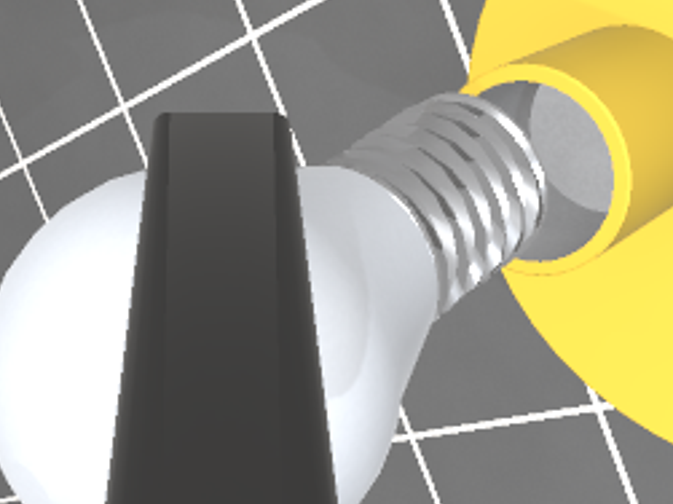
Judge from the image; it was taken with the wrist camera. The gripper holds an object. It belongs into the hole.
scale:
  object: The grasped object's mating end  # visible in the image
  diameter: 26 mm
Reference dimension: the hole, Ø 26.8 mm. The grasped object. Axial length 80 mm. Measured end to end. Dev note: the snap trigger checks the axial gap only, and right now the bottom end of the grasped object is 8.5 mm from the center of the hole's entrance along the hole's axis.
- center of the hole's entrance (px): (525, 173)
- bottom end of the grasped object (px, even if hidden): (474, 174)
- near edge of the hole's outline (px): (603, 135)
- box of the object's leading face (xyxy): [407, 95, 546, 248]
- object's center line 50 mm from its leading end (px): (227, 349)
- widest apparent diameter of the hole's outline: 185 px
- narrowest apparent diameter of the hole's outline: 163 px
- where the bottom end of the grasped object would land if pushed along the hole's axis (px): (504, 159)
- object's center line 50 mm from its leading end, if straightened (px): (242, 288)

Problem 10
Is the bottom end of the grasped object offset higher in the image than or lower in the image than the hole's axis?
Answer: higher

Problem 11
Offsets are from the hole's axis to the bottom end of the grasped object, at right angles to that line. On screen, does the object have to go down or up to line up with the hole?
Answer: Down

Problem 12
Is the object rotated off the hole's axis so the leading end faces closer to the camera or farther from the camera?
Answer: closer

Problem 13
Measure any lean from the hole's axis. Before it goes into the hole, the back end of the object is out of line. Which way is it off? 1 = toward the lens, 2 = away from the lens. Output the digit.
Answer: 2

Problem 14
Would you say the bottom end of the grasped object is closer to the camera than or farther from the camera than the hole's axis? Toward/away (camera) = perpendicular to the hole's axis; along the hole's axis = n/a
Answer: farther

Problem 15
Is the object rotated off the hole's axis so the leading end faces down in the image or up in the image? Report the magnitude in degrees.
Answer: up, 6.5 degrees

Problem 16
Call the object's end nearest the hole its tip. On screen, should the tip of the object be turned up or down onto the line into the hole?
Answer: down
